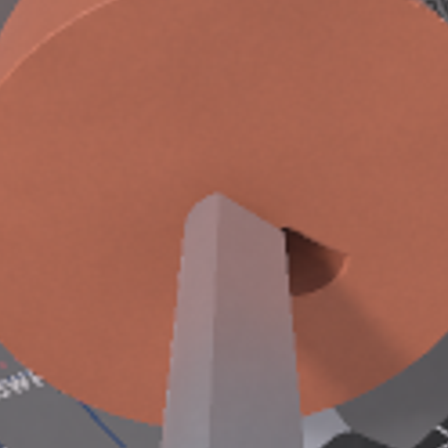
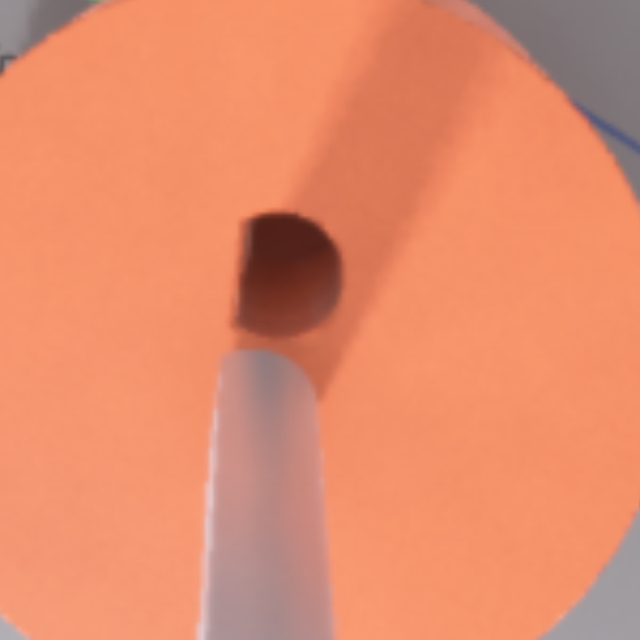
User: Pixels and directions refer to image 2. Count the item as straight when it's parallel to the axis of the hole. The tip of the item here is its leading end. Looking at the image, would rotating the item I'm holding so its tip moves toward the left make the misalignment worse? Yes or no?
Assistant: Yes

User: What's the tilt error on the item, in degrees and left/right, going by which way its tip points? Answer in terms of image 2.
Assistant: 4° left

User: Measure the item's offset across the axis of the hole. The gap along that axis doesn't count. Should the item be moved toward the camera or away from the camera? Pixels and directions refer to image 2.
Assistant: toward the camera

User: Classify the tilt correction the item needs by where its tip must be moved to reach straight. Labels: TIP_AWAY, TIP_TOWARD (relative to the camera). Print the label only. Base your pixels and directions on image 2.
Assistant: TIP_AWAY
